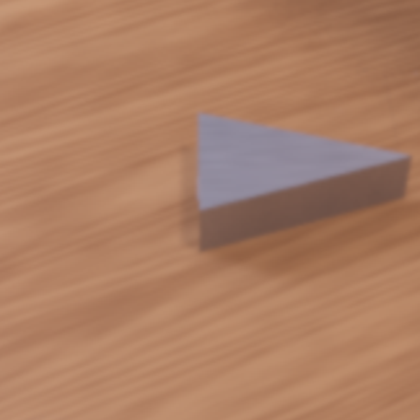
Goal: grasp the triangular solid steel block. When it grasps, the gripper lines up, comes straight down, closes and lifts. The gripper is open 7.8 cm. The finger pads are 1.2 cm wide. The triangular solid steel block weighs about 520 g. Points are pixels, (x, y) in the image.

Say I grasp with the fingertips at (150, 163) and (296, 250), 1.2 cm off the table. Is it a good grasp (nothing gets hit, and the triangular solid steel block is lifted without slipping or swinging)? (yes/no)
no
